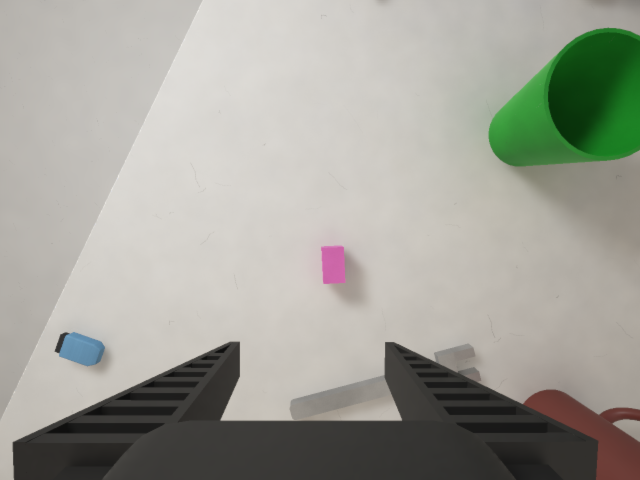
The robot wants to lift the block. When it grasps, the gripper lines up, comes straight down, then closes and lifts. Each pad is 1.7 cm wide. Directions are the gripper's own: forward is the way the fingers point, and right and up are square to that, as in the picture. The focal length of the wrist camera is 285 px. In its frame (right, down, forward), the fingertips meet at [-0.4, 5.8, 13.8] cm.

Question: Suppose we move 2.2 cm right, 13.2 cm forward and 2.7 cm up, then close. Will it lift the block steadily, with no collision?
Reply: Yes

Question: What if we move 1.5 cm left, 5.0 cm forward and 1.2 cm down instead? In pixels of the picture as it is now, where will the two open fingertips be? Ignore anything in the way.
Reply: [236, 341] and [342, 342]

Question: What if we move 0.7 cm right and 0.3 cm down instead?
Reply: [253, 365] and [398, 365]
